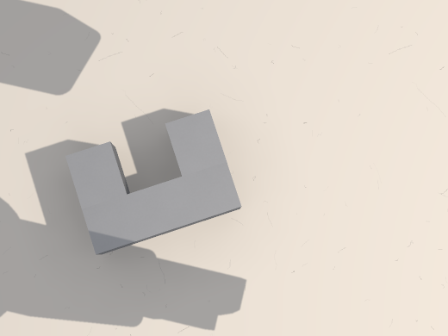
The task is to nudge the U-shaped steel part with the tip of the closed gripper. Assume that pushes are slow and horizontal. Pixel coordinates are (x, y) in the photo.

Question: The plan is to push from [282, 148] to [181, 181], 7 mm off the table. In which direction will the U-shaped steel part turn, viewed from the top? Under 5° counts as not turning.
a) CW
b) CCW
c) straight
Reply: c
